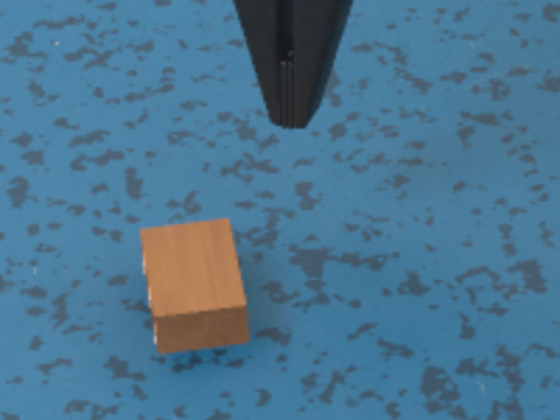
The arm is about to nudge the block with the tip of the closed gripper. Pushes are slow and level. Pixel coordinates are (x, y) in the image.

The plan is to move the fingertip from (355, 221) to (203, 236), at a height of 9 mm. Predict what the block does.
It slides, and turns counterclockwise by about 30° (seen from above).
